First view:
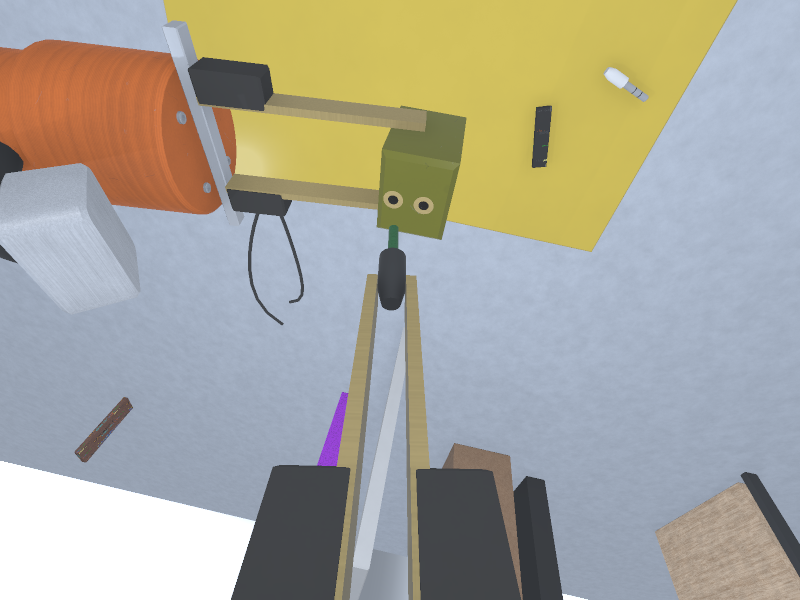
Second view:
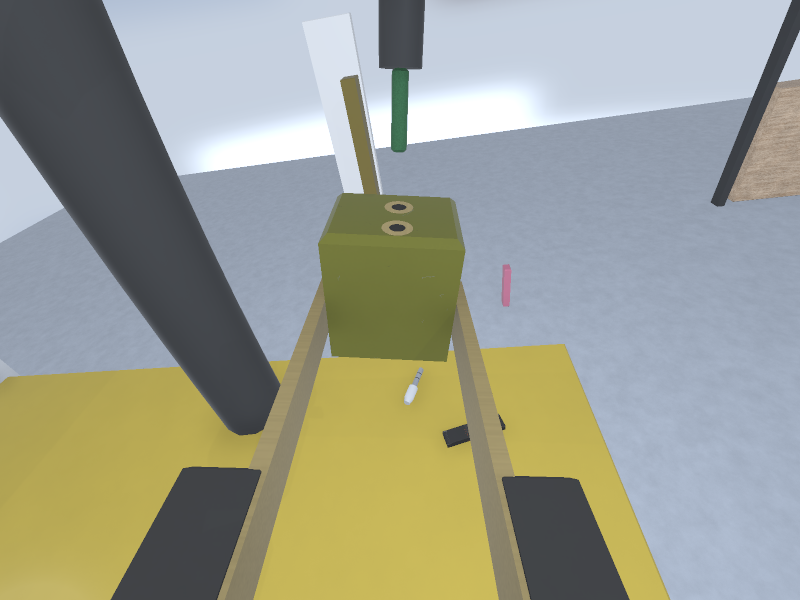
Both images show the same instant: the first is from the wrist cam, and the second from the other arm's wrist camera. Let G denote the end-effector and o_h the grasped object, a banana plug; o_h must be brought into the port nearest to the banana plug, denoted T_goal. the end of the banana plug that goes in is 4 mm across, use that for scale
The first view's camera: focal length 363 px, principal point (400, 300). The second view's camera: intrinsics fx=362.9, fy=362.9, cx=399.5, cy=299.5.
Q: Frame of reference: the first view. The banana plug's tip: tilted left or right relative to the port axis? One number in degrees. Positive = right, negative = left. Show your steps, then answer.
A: Tip at (393, 227)
30 mm back along its center line: (391, 281)
If it were straight, that would be at (378, 280)
The difference has a component of 13.4 px right
At about 2.85 px/mm, that's 13.4 / 2.85 = 4.7 mm
Its back end leans asin(4.7 / 30) = 9° that way, so its tip points left
Answer: -9
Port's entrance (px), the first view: (393, 199)
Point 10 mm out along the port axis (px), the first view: (388, 213)
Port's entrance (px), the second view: (397, 227)
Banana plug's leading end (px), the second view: (398, 151)
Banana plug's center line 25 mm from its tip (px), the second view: (401, 30)
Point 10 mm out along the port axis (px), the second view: (398, 193)
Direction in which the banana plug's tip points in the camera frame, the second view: [-0.02, 0.87, 0.49]
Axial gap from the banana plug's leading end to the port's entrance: 19.4 mm
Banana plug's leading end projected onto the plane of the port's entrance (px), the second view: (396, 221)
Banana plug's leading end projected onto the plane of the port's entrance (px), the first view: (402, 200)
